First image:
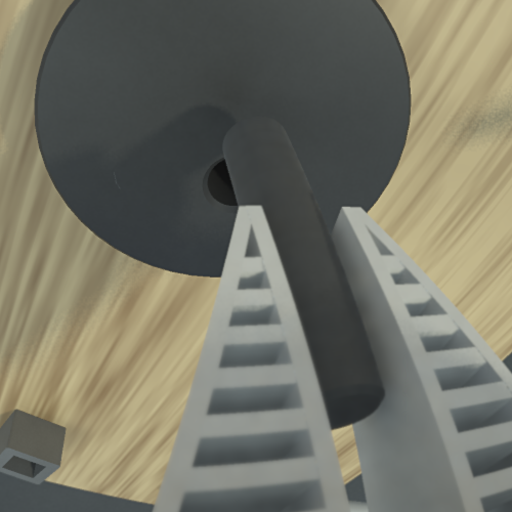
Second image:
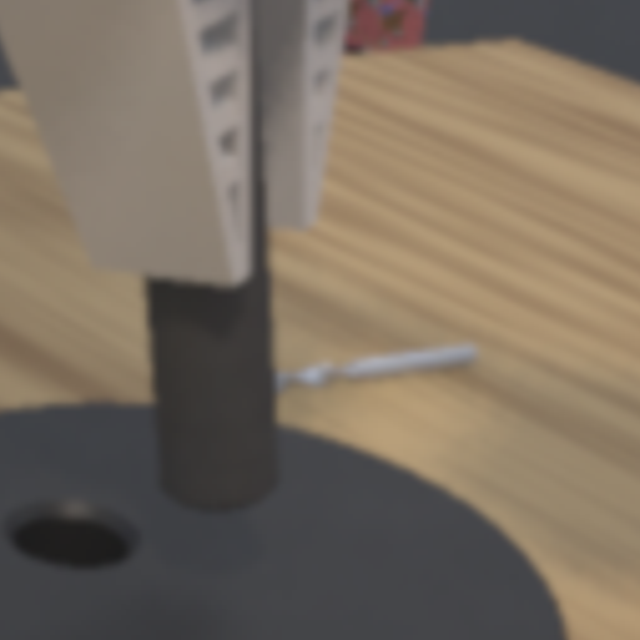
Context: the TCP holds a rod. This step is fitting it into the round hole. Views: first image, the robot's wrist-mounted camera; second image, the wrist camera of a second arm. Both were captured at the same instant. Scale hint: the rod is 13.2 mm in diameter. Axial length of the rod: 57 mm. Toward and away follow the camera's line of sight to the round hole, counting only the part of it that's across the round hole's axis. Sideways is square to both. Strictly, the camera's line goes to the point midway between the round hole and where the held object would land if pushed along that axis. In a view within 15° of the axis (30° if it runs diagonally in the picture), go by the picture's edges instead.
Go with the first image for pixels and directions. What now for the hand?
Tilt the rod's rear end 11 degrees toward the viewer, pivoting on its tip. Shift the rod 6 mm to the left and 16 mm away from the viewer. Then slide it straight in.
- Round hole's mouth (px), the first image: (236, 184)
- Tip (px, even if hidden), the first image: (254, 141)
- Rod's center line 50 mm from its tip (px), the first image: (326, 366)
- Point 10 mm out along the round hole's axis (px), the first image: (241, 208)
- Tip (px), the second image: (220, 487)
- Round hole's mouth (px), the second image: (72, 533)
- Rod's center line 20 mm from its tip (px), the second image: (209, 314)
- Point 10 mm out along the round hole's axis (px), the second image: (81, 455)
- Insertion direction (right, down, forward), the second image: [-0.07, 0.89, 0.45]
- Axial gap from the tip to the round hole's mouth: 12 mm
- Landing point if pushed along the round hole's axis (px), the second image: (204, 583)
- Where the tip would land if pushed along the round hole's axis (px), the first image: (245, 117)
